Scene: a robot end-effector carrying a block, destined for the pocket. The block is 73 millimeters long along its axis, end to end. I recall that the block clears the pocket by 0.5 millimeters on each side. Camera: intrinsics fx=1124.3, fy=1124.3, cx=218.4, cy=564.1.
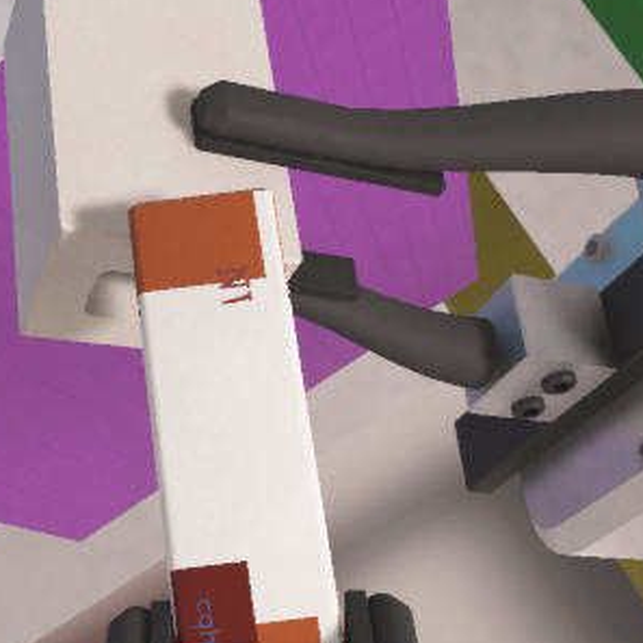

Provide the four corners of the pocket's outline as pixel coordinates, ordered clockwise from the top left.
[101, 269], [234, 286], [207, 329], [80, 314]

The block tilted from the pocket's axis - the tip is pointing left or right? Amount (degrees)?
0°

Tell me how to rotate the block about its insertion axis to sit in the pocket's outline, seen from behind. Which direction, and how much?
Clockwise, 23 degrees

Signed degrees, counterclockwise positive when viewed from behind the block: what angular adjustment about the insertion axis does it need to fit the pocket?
-23

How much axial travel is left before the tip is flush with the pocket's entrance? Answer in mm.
0.5 mm

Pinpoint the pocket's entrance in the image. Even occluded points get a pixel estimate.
[157, 300]

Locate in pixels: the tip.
[200, 212]

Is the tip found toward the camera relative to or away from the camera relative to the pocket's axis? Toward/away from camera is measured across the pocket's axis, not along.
Toward

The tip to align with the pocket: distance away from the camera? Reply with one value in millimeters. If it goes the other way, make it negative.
15.2

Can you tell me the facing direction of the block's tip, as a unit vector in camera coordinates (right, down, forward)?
[-0.12, -0.95, 0.29]

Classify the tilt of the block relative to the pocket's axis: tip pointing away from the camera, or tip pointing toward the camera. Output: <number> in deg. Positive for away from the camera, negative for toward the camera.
-4

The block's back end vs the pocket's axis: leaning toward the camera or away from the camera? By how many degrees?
Away, 4°

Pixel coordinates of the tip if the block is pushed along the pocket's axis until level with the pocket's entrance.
[200, 208]

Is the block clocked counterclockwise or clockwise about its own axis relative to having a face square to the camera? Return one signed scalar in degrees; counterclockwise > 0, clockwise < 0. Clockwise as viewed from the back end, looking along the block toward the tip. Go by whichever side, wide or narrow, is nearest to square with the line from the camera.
-2

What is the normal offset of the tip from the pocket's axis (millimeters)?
16.2 mm
